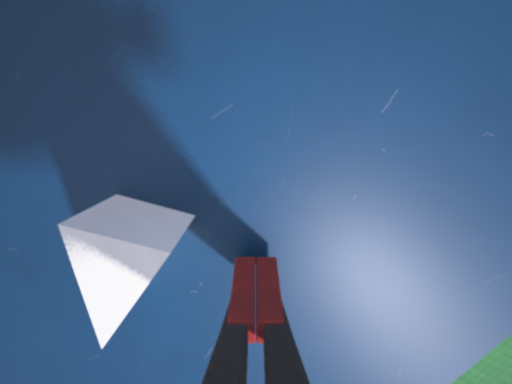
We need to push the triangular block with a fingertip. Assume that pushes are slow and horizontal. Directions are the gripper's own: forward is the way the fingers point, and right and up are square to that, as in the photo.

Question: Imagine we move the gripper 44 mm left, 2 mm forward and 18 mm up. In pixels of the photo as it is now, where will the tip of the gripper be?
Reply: [156, 231]

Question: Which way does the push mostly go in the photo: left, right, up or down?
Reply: left

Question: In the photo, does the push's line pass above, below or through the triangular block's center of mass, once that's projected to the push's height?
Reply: Above it

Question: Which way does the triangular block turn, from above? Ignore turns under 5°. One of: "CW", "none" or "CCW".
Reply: CCW

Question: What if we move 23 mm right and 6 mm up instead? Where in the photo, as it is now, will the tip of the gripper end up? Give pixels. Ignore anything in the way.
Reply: [305, 256]
